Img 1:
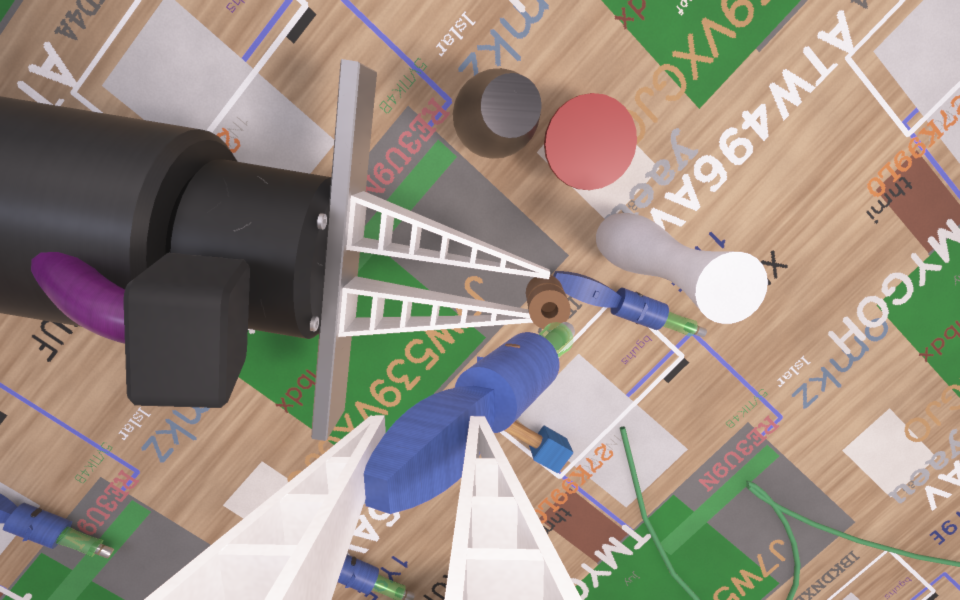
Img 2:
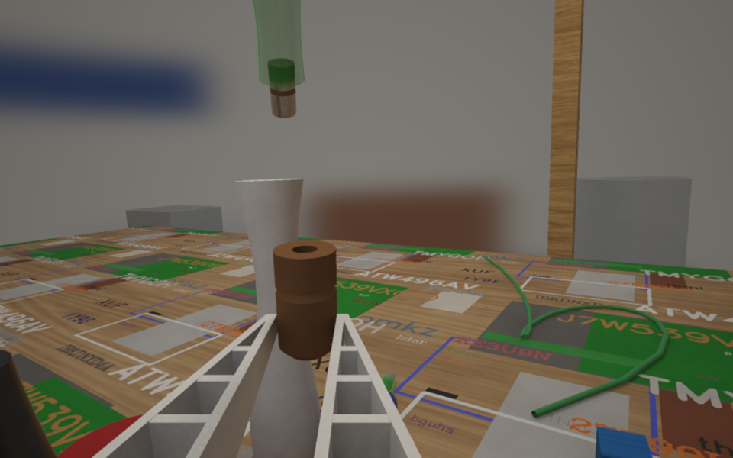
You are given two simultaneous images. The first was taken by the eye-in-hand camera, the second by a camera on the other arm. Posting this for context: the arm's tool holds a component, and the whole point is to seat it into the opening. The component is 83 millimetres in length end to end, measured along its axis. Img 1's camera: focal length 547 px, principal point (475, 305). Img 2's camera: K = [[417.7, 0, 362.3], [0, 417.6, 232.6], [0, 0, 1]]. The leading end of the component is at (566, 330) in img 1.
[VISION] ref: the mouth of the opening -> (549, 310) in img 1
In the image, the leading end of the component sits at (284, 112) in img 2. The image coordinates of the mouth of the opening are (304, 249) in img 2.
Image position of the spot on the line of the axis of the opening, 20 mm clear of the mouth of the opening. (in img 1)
(555, 330)
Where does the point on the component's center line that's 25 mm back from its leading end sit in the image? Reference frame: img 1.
(530, 360)
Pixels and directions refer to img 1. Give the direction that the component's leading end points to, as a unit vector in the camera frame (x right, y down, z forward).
[0.47, -0.25, 0.84]
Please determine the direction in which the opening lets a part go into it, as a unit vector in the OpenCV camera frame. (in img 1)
[0.04, -0.29, 0.96]
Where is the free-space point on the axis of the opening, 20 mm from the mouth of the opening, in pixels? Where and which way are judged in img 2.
(301, 154)
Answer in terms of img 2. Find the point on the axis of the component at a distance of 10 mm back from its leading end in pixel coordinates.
(281, 62)
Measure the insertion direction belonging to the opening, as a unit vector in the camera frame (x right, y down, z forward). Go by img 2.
[0.00, 0.97, 0.26]
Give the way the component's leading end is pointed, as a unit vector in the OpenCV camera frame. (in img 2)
[-0.06, 0.76, 0.65]
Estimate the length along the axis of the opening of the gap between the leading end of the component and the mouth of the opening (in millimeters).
28 mm
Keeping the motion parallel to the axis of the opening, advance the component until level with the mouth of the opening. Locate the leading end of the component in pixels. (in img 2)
(290, 246)
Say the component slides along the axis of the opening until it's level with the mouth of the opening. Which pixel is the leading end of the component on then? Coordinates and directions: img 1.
(556, 301)
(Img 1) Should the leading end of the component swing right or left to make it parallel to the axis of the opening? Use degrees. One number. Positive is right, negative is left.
-24
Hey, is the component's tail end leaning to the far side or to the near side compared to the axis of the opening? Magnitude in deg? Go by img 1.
near side, 9 degrees
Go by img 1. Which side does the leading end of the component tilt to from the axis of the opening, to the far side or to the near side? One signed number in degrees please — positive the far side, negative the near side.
9
